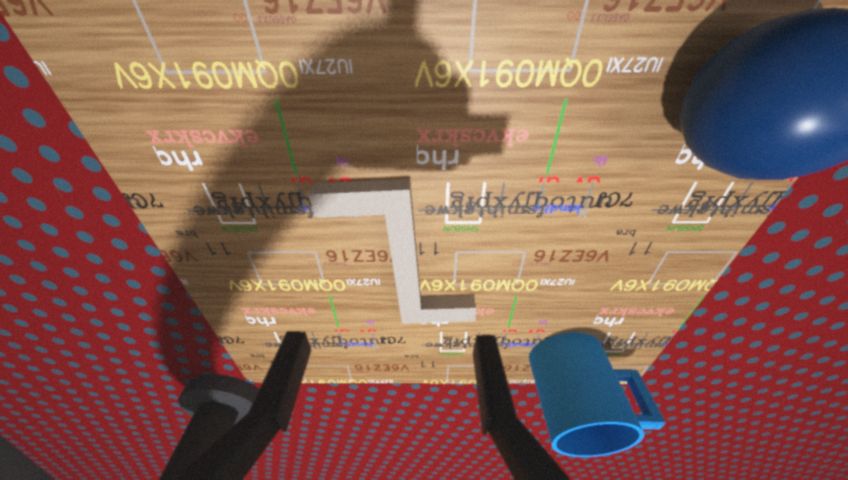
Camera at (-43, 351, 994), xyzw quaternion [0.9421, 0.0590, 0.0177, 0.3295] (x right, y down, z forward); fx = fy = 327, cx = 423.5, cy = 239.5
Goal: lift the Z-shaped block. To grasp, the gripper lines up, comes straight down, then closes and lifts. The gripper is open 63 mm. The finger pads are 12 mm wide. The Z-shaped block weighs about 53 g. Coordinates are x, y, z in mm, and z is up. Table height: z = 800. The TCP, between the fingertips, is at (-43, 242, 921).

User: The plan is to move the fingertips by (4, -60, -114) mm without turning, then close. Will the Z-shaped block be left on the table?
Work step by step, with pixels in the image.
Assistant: Open fingertips: (363, 259) and (445, 261)
Their height above the table: 8 mm
Way in: clear.
The fingers overlap it by 7 mm from their tips.
Width at the pads: 18 mm
Once gripped, the pads press on it head-on.
Weight: about 53 g
Center of mass: (405, 261), 2 mm horizontally from the middle of where it's gripped
The pads can hold that.
Answer: No.

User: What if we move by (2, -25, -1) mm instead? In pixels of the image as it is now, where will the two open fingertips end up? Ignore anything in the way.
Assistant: (319, 372) and (465, 375)

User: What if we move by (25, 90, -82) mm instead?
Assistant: (405, 46) and (556, 51)
